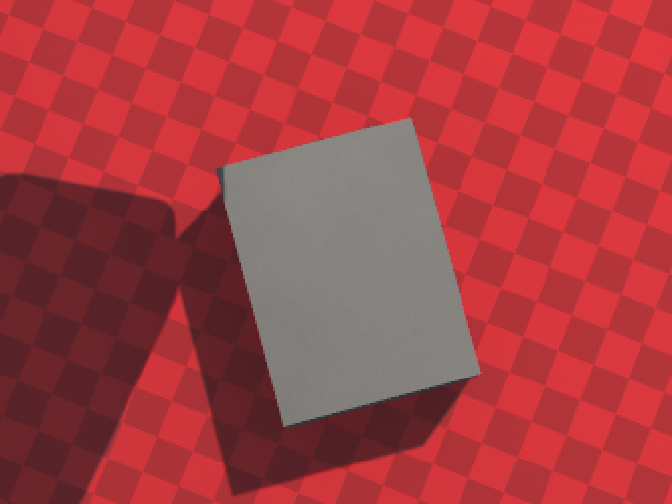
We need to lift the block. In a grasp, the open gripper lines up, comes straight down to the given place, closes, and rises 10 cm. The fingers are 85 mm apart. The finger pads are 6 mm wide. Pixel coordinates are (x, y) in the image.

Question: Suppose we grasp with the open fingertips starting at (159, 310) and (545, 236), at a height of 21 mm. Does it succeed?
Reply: Yes.
